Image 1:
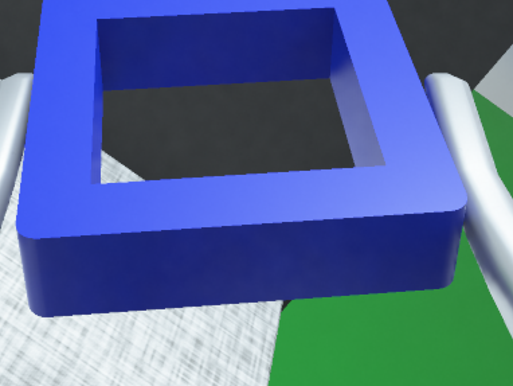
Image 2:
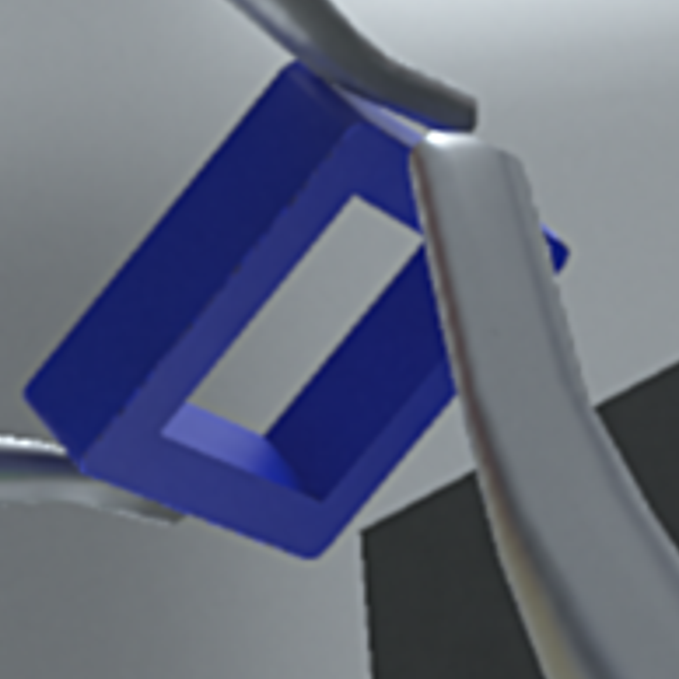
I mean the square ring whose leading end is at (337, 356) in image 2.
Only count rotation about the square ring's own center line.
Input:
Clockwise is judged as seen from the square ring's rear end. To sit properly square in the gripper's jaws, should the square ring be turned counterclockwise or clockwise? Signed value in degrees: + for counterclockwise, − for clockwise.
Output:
-5
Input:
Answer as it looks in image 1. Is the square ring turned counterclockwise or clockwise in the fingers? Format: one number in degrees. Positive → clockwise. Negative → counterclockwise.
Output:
-5
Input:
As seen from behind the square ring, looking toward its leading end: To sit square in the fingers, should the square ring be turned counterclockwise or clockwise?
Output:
Clockwise
